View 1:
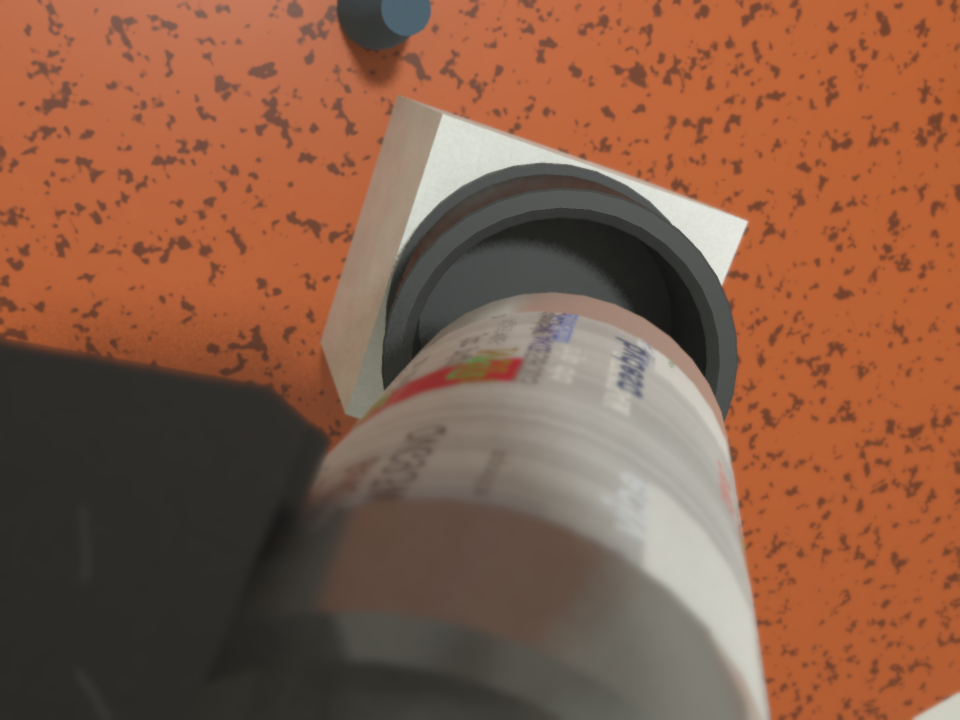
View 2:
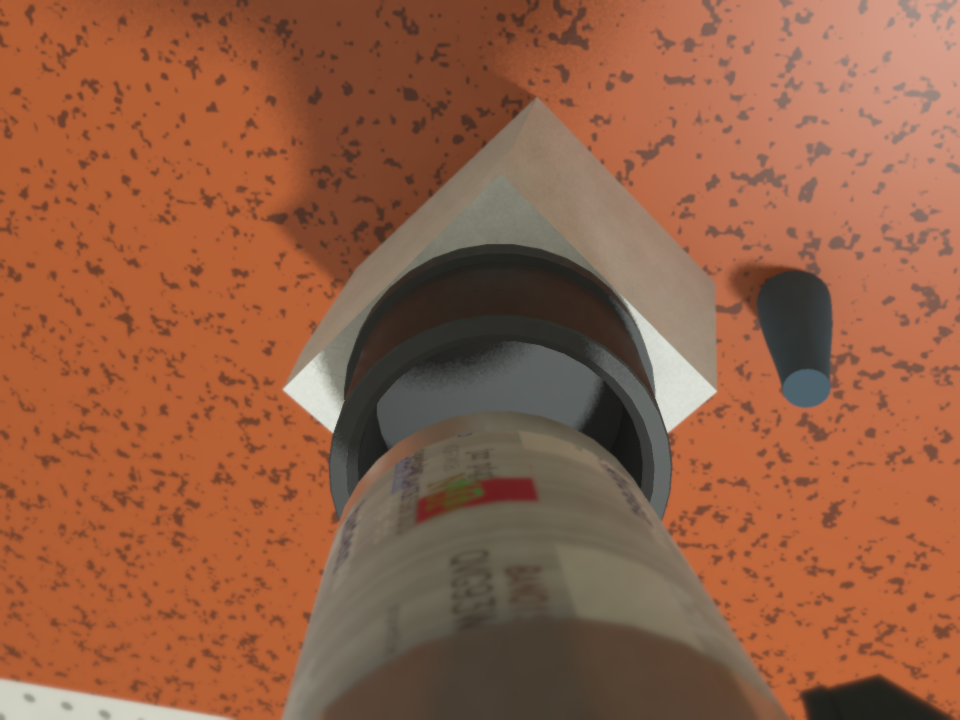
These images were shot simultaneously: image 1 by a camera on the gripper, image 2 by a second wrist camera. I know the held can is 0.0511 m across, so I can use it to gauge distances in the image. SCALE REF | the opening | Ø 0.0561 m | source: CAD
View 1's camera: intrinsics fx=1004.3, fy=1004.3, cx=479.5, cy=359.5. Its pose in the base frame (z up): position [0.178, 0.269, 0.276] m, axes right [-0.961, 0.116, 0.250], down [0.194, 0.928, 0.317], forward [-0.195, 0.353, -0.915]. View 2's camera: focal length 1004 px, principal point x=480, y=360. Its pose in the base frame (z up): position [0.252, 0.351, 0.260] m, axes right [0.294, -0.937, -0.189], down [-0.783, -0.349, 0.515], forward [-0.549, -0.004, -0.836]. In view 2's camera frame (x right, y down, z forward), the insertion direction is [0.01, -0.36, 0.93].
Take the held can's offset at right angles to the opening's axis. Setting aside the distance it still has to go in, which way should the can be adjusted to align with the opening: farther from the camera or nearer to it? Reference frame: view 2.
Farther

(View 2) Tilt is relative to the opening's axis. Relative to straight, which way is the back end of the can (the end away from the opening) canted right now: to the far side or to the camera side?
Camera side

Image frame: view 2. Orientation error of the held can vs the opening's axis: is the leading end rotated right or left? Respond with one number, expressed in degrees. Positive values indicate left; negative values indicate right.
3

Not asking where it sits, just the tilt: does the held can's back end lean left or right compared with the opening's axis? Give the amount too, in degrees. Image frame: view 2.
Right, 3°
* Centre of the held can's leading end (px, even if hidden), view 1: x=554, y=455
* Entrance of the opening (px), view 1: x=560, y=368
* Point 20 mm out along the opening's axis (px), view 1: x=571, y=399
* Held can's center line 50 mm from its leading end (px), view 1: x=501, y=632
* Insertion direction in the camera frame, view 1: [-0.02, -0.25, 0.97]
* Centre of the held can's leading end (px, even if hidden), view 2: x=495, y=566
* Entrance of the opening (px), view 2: x=499, y=478
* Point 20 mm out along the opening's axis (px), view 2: x=500, y=532
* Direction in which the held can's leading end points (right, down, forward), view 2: [-0.04, -0.18, 0.98]
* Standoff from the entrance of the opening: 39.2 mm
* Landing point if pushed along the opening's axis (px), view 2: x=495, y=453
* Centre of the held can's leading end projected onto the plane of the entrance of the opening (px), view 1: x=536, y=384
